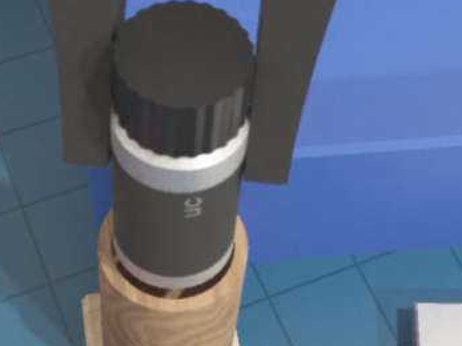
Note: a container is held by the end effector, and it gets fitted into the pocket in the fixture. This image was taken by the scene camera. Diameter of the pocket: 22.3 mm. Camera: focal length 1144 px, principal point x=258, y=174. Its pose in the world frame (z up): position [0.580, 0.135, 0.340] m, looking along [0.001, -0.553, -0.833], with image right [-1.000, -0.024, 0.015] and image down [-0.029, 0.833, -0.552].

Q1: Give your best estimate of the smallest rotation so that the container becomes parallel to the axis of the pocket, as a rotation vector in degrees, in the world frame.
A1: [0, 0, 0]

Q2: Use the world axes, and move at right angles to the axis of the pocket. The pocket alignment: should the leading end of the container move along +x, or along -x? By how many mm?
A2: 0 mm

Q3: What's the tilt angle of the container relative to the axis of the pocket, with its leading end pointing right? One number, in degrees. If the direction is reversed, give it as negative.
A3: 0.0

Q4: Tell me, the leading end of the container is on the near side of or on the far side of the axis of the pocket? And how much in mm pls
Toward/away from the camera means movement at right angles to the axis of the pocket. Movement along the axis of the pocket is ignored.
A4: 0 mm

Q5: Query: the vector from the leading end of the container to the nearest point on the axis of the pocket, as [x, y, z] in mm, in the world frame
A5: [0.0, -0.1, 0.0]

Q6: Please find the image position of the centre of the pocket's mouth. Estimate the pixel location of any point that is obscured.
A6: x=173, y=244

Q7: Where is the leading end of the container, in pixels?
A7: x=173, y=241

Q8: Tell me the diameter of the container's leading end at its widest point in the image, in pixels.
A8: 96

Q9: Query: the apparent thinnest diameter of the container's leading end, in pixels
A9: 82

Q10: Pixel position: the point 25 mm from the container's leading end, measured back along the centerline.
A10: x=178, y=162

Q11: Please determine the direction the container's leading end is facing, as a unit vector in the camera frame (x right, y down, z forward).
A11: [-0.09, 0.56, 0.82]

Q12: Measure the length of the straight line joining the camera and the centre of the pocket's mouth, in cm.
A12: 20.6 cm

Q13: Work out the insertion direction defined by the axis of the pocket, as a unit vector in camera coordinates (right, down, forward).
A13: [-0.09, 0.56, 0.82]

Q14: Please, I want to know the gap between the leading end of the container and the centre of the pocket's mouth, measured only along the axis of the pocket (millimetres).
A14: 1

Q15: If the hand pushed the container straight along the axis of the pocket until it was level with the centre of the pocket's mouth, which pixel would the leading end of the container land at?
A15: x=173, y=245

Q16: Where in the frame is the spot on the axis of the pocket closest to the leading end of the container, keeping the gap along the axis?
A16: x=173, y=241

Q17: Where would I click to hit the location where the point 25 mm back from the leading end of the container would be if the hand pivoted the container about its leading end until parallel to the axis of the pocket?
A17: x=178, y=161

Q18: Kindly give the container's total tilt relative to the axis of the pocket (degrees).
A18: 0.0
